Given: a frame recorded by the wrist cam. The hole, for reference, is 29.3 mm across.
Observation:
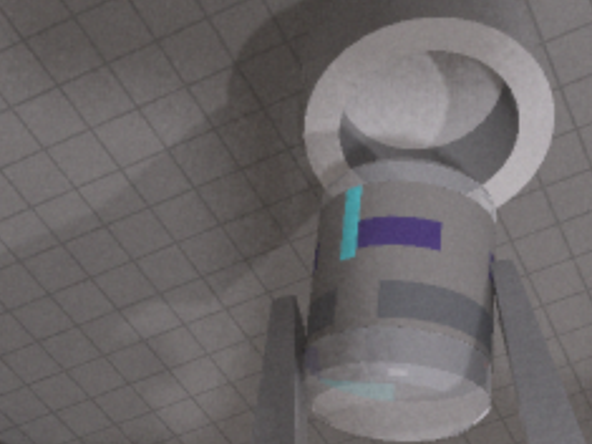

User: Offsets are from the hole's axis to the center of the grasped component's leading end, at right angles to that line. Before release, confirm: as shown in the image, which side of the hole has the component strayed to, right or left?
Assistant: Left

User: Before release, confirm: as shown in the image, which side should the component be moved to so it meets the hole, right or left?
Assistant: Right

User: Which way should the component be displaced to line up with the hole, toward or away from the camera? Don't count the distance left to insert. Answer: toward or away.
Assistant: toward

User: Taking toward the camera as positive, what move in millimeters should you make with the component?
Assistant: 5.2 mm

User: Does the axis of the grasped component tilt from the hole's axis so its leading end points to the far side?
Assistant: No

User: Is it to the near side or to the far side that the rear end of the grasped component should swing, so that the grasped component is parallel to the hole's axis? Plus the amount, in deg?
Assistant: Near side, 20.0°

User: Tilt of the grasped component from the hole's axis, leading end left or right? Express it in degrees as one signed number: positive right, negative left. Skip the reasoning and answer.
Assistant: 10.6
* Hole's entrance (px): x=429, y=131
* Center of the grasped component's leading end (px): x=408, y=199
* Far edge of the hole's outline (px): x=439, y=201
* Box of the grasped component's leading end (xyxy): [335, 157, 483, 236]
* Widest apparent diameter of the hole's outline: 181 px
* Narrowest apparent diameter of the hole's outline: 150 px
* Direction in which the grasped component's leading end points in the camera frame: [0.08, -0.88, 0.47]
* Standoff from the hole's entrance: 10.3 mm
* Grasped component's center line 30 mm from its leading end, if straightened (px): x=427, y=331
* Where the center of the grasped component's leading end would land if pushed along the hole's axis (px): x=403, y=161
